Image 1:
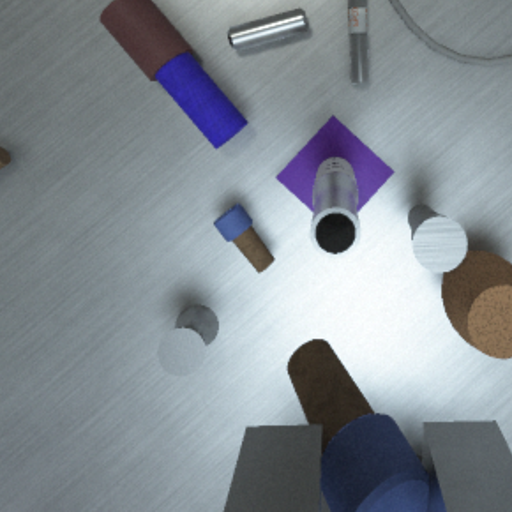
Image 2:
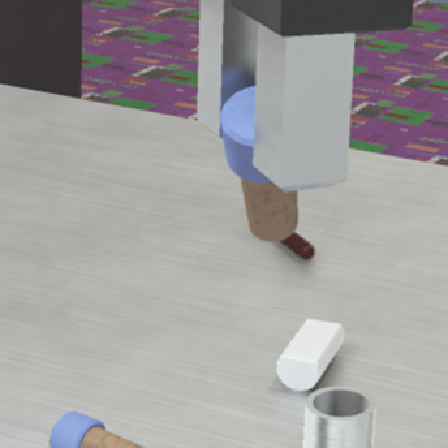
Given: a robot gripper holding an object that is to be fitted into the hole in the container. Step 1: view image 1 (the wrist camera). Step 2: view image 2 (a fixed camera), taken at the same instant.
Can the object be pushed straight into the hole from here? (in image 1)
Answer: No. Swing the object's back end 26° to the left and 17° toward the viewer, pivoting on its tip. Shift the object 4.9 mm to the right and 16.2 mm toward the viewer. Then guide it straight in.
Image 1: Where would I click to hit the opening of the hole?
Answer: (335, 233)
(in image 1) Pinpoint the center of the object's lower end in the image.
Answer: (309, 359)
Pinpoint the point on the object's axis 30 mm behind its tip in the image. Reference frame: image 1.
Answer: (376, 487)
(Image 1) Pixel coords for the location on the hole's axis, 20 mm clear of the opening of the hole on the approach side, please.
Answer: (335, 253)
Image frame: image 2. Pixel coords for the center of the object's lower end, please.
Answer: (273, 221)
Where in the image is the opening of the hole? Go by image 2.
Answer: (340, 403)
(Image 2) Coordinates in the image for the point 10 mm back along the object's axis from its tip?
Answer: (270, 192)
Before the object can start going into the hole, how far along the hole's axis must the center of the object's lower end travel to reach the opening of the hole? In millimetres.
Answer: 44.0 mm
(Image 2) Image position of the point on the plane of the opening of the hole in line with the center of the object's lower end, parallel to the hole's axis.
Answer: (265, 404)
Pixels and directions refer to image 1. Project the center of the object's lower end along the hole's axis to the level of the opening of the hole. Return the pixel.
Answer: (316, 285)
